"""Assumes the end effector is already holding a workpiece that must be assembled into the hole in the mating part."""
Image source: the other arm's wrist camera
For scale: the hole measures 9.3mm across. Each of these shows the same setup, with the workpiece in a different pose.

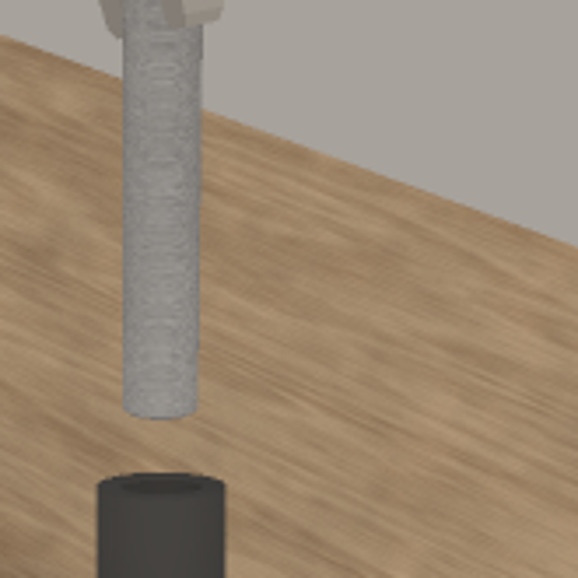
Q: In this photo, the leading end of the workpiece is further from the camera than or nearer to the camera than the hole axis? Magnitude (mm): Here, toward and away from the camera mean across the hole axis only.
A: Further, 4.3 mm
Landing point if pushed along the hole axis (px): [160, 477]

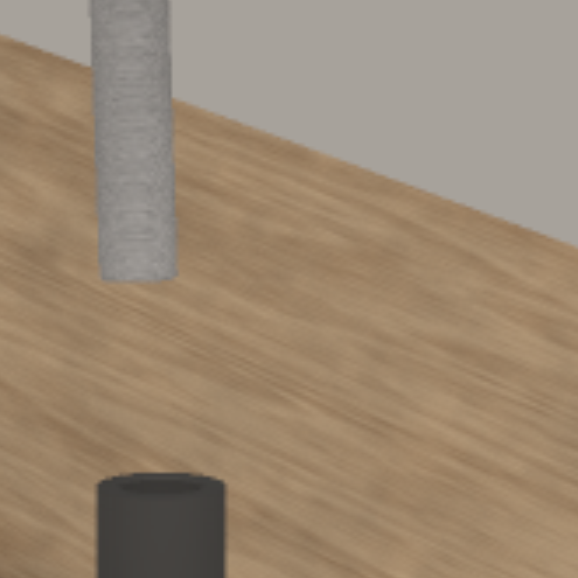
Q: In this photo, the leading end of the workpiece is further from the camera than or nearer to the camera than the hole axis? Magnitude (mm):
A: Nearer, 1.2 mm
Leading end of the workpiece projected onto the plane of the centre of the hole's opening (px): [138, 487]

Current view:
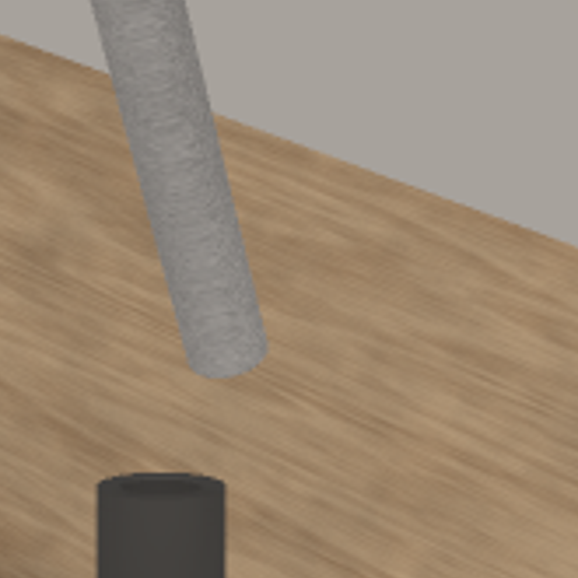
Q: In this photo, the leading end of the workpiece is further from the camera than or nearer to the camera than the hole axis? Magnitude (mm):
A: Nearer, 8.9 mm
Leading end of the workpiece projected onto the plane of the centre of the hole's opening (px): [228, 502]

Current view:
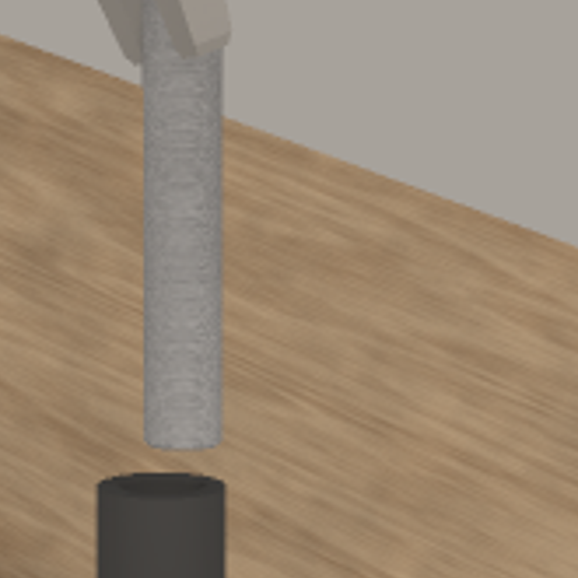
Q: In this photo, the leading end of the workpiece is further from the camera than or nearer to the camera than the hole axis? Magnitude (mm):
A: Nearer, 1.0 mm
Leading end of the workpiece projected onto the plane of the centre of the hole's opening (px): [183, 486]

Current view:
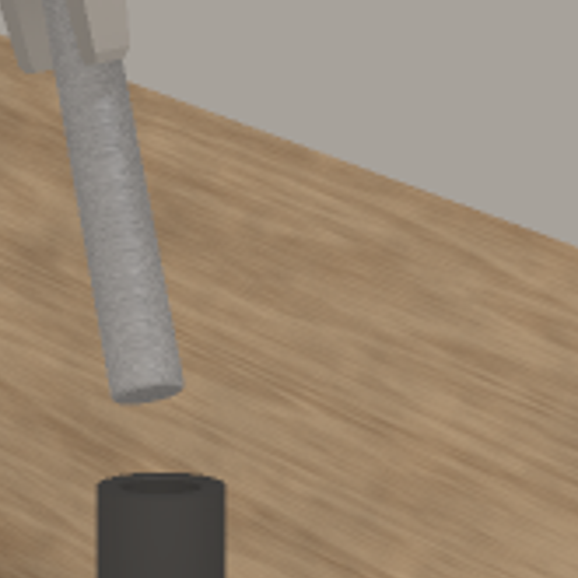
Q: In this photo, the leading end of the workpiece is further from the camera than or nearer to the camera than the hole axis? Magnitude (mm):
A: Further, 7.1 mm
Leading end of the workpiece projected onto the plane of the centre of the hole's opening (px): [148, 472]

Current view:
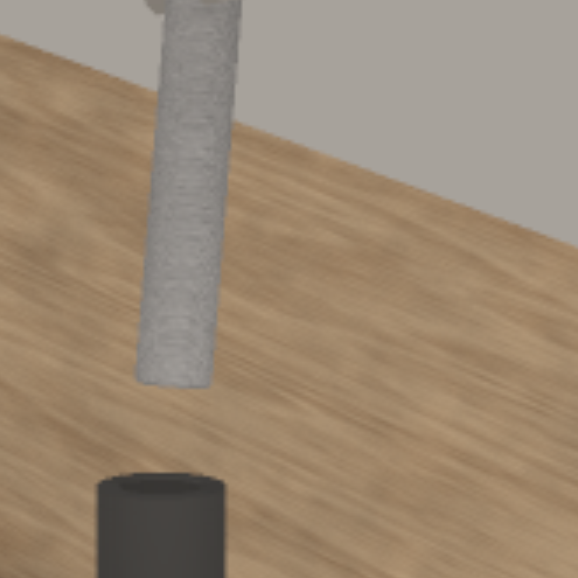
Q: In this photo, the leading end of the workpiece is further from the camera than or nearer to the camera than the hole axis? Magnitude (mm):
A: Further, 0.7 mm
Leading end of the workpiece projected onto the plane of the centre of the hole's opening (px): [172, 483]
